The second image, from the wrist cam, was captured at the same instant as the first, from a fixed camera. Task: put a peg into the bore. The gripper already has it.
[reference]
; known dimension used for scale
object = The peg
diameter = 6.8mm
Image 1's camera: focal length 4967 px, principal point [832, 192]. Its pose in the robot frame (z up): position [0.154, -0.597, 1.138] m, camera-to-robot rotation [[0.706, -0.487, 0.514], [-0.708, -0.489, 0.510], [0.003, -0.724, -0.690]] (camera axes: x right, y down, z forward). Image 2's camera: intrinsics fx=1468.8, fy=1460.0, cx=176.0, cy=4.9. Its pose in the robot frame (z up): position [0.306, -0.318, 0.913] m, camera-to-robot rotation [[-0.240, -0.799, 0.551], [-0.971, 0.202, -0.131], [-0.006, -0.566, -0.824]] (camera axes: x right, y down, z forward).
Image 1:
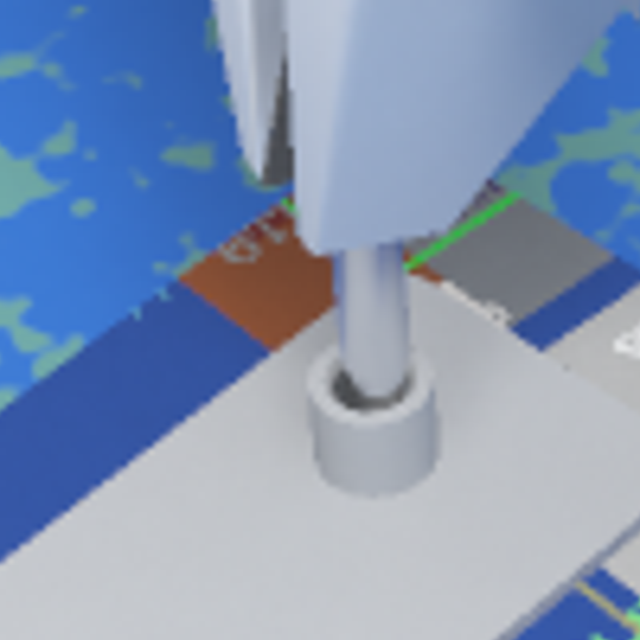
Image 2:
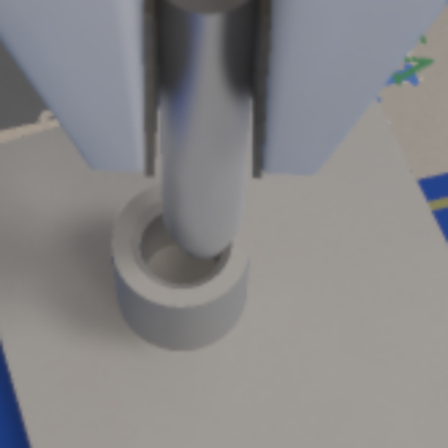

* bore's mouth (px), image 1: [370, 379]
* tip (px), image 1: [378, 380]
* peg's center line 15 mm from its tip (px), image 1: [368, 268]
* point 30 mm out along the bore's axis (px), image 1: [350, 152]
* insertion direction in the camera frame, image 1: [0.00, 0.72, 0.69]
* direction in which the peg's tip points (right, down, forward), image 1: [0.00, 0.72, 0.69]
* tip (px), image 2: [202, 234]
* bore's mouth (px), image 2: [181, 242]
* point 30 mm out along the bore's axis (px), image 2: [179, 59]
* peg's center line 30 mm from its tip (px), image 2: [206, 47]
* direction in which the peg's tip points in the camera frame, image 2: [0.01, 0.57, 0.82]
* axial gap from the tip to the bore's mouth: 1.6 mm
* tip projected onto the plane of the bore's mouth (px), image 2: [202, 242]
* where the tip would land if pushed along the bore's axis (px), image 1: [379, 391]

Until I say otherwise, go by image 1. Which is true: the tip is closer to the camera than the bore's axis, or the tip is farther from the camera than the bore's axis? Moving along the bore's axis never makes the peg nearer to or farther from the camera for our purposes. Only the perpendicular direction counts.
closer

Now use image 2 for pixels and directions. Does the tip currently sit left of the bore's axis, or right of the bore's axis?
right

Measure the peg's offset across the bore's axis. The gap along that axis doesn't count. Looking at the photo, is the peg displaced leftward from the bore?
No
